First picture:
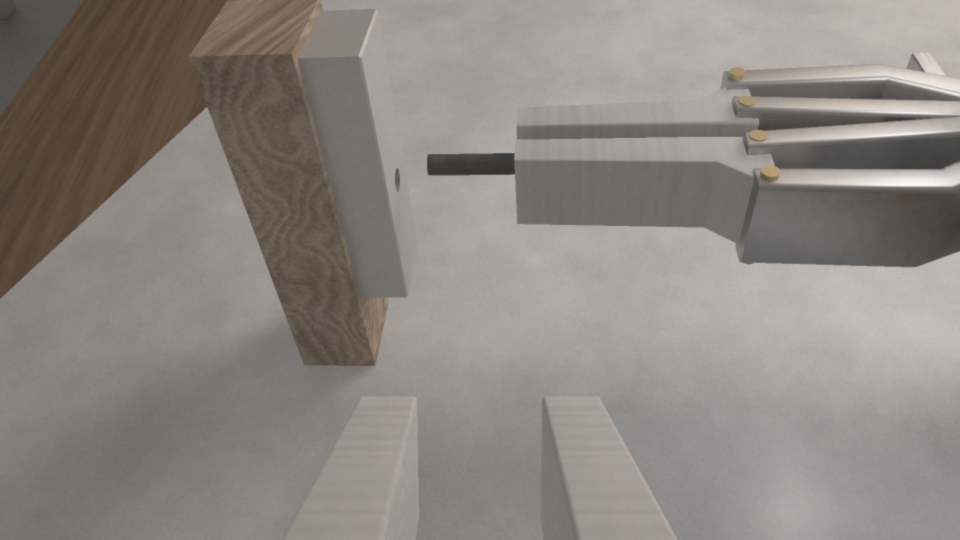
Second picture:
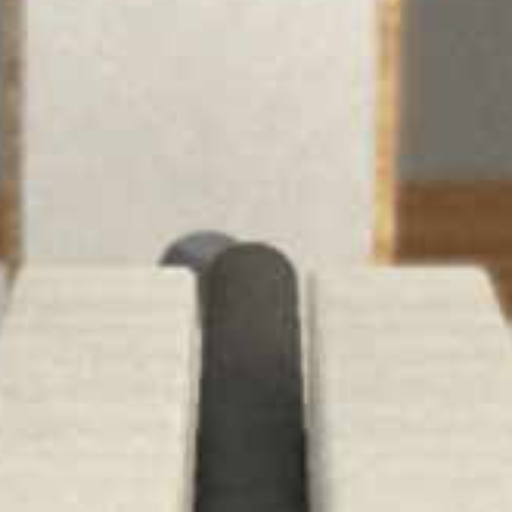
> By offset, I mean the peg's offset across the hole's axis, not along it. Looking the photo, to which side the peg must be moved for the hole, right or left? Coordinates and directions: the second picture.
Left
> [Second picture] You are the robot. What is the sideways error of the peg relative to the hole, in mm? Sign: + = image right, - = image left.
+3 mm
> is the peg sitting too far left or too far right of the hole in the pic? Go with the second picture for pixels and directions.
too far right
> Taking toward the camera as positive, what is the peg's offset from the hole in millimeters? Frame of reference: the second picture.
3 mm
